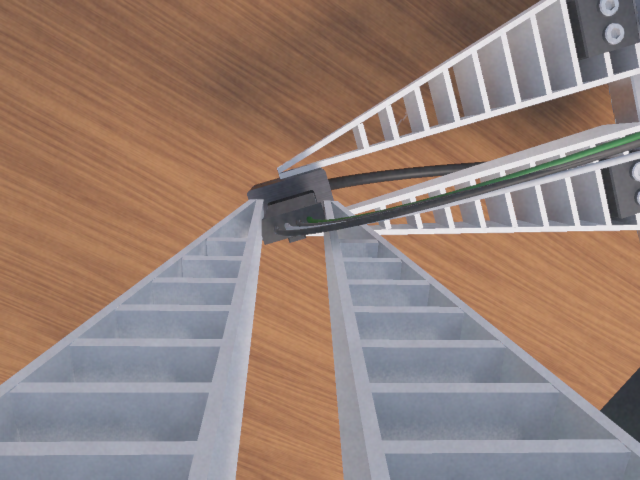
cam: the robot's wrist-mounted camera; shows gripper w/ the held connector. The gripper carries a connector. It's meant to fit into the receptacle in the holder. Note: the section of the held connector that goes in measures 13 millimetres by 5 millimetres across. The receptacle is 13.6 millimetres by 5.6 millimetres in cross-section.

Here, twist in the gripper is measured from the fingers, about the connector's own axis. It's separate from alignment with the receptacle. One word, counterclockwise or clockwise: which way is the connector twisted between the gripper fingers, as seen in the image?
counterclockwise
